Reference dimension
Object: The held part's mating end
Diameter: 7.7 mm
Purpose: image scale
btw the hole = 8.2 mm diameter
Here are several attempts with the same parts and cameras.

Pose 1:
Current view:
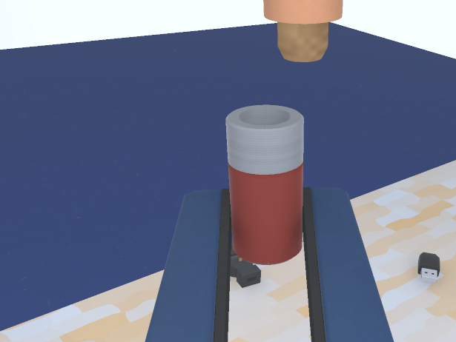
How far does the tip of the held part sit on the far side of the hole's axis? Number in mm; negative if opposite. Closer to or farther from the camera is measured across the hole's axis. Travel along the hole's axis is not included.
4.2
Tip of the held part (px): (302, 56)
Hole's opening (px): (264, 116)
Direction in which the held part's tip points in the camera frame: [0.00, 0.86, 0.51]
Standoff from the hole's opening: 8.1 mm

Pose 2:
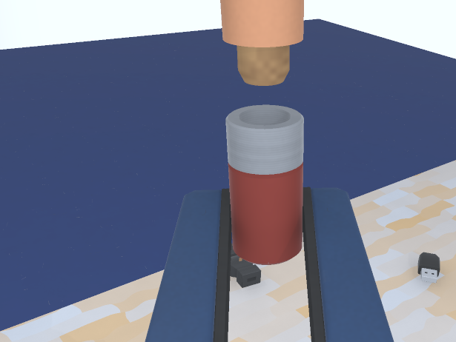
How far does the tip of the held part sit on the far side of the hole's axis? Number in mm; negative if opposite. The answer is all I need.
0.0
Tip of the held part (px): (264, 80)
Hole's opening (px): (264, 116)
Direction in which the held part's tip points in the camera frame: [-0.01, 0.87, 0.49]
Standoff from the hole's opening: 5.6 mm

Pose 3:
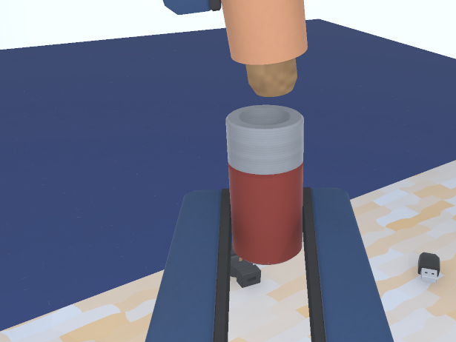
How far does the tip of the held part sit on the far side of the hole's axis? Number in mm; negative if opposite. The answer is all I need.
3.3
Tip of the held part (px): (274, 89)
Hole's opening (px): (264, 116)
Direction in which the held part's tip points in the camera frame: [0.10, 0.82, 0.57]
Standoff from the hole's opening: 3.2 mm

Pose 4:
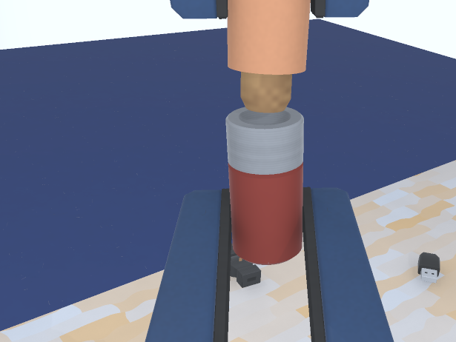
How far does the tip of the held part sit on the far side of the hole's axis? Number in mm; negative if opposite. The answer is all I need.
-0.1
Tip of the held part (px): (265, 108)
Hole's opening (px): (264, 116)
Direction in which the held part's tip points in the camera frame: [-0.06, 0.91, 0.41]
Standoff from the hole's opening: 1.3 mm
